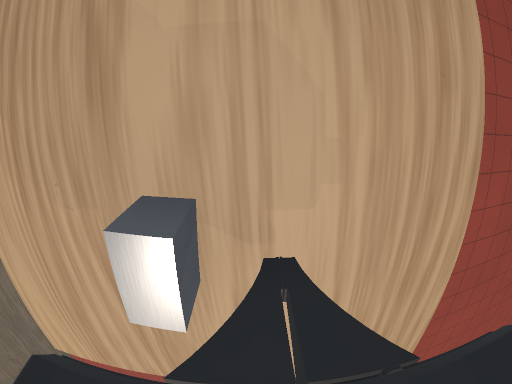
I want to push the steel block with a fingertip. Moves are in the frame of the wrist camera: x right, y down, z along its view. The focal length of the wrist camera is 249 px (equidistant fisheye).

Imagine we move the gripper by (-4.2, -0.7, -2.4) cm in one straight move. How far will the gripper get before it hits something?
About 3.3 cm
